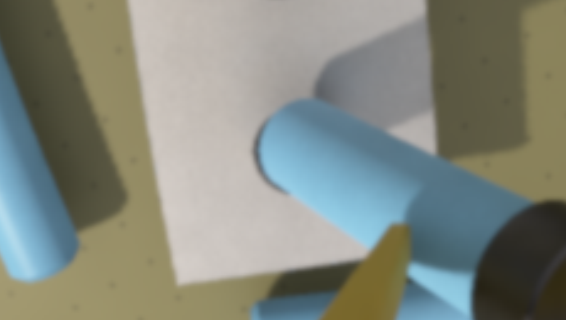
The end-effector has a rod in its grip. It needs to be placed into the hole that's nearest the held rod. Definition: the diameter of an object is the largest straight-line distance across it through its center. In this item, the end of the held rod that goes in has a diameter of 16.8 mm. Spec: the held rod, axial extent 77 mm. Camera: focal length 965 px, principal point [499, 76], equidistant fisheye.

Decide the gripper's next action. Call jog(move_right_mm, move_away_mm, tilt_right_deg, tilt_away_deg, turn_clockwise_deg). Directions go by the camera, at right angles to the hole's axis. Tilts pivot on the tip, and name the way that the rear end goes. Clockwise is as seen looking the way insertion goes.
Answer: jog(-0.2, 4.7, -21, -1, 0)
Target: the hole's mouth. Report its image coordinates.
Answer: [300, 151]
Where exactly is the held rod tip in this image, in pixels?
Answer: [299, 142]
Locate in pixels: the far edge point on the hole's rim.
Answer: [310, 194]
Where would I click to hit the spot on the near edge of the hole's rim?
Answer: [290, 106]
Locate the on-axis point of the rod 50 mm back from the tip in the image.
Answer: [460, 235]
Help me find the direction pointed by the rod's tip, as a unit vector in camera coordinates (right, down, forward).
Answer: [-0.60, -0.20, 0.78]
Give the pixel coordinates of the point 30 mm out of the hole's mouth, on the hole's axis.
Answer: [315, 217]
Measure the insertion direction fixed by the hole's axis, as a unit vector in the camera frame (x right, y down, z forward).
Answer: [-0.27, -0.27, 0.92]
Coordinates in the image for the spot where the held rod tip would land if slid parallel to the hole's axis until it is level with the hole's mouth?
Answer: [296, 127]
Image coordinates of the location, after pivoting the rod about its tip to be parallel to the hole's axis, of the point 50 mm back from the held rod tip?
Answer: [329, 272]
